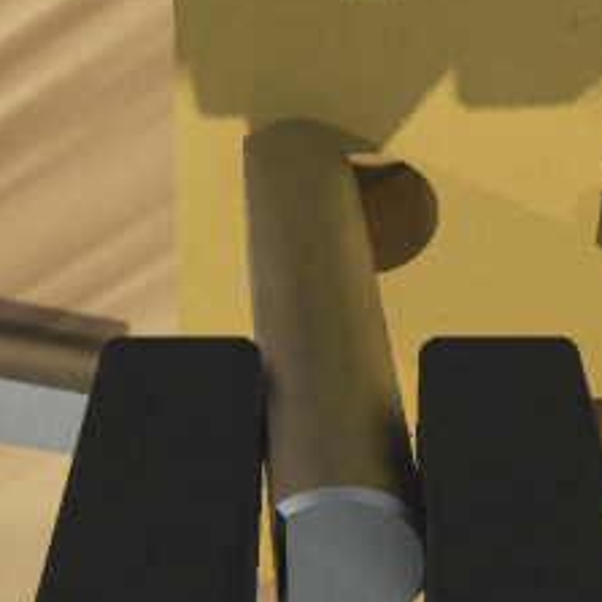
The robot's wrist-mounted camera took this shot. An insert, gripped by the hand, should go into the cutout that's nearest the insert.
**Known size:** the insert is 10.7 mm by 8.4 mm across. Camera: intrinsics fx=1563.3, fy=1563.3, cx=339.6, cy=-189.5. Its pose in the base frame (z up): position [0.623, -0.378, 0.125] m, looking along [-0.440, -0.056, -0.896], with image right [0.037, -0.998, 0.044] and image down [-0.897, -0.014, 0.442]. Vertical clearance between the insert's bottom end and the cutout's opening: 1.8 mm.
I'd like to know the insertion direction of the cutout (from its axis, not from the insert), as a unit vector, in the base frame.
[0.00, 0.00, -1.00]
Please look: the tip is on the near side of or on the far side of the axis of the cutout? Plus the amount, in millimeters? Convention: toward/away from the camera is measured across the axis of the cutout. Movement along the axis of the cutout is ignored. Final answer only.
Near side, 5.2 mm
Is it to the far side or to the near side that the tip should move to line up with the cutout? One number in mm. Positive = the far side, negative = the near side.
5.2
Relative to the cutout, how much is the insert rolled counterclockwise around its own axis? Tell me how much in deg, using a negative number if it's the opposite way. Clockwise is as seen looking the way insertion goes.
2
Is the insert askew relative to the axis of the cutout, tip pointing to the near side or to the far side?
Far side
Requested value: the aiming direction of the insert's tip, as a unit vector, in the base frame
[-0.11, 0.06, -0.99]
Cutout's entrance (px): (361, 216)
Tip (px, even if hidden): (284, 182)
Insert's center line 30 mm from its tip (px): (322, 478)
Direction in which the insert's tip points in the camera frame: [-0.11, -0.34, 0.93]
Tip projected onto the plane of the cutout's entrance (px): (284, 167)
